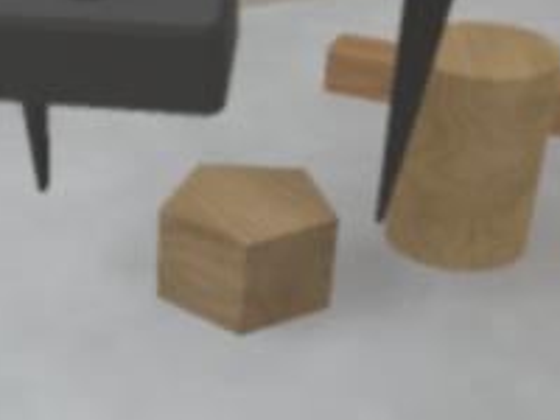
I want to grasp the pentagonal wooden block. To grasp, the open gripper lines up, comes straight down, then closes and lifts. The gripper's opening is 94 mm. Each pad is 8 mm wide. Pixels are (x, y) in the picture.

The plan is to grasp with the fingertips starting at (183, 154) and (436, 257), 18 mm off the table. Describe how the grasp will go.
It slips out as the fingers close.
